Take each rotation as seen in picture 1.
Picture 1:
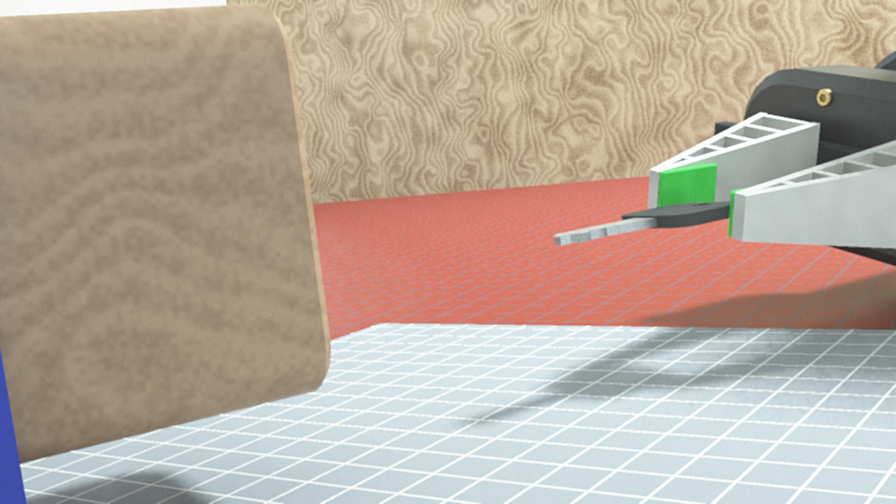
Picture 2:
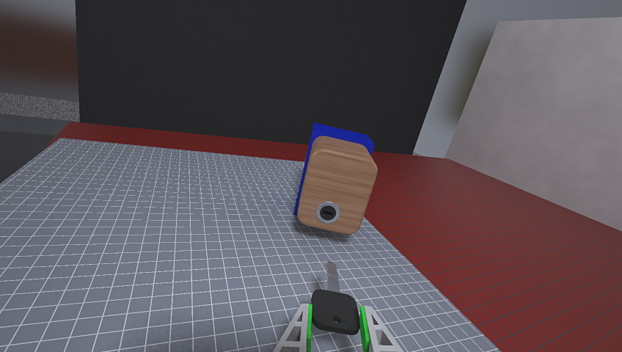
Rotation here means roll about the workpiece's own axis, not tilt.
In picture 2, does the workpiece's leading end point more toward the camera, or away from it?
Away

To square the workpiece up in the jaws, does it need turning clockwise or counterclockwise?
Clockwise
